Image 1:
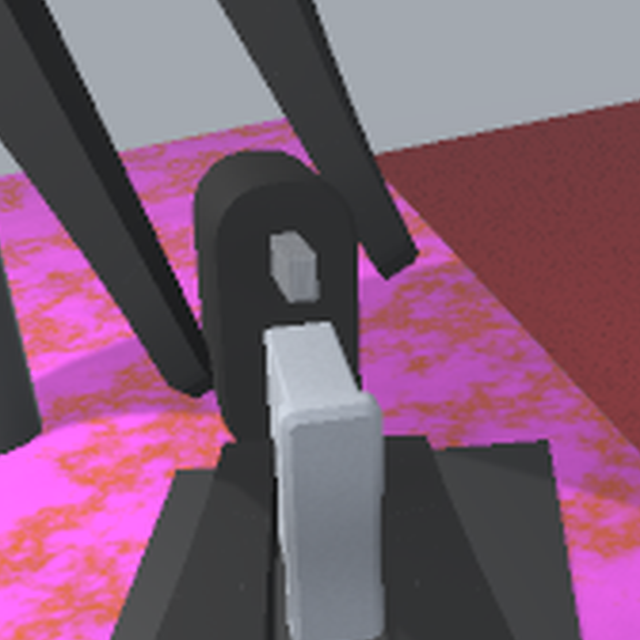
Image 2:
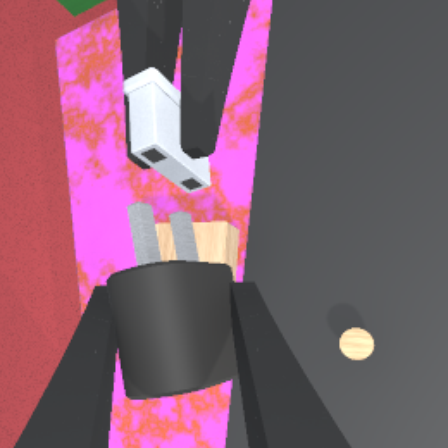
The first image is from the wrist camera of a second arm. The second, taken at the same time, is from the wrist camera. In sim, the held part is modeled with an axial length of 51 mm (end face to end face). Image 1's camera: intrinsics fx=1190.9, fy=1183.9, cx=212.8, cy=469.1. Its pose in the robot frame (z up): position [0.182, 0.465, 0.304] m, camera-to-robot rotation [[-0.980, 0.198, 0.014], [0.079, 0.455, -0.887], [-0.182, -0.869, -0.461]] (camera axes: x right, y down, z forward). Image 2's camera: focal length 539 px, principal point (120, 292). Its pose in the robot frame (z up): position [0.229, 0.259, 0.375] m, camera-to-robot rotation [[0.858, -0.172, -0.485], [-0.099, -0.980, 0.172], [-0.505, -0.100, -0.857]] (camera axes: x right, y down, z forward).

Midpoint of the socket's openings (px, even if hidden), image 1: (302, 431)
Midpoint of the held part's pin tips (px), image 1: (306, 355)
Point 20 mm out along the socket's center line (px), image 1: (280, 360)
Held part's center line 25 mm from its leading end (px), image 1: (281, 312)
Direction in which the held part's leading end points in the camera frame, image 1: [0.09, 0.37, -0.92]
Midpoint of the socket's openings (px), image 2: (173, 170)
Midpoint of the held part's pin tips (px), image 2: (160, 209)
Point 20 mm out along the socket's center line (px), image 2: (177, 232)
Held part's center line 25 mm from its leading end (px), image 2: (175, 293)
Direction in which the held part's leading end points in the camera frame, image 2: [-0.17, -0.98, 0.11]
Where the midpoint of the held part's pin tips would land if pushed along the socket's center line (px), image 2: (158, 168)
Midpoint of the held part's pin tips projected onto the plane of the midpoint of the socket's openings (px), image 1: (323, 403)
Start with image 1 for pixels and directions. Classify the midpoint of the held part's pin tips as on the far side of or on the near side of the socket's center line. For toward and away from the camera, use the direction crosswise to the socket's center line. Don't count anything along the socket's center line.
Near side
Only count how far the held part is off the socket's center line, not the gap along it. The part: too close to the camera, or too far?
Too close
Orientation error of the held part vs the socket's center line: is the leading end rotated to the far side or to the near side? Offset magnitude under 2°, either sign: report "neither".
Near side
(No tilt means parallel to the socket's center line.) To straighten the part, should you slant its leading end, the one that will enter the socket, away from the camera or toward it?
away
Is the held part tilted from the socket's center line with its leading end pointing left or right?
Right
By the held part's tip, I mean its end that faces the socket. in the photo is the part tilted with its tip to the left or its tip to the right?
right
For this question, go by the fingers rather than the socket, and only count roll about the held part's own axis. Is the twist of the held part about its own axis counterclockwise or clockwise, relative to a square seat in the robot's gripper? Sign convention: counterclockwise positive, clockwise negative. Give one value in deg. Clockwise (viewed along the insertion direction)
31
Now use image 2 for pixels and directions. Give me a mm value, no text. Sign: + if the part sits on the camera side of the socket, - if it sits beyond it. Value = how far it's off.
2.2
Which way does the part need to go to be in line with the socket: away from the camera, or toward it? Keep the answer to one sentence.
It needs to go away from the camera.
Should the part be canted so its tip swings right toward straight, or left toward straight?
Right
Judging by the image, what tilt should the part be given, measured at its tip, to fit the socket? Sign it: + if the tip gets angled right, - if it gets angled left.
7°
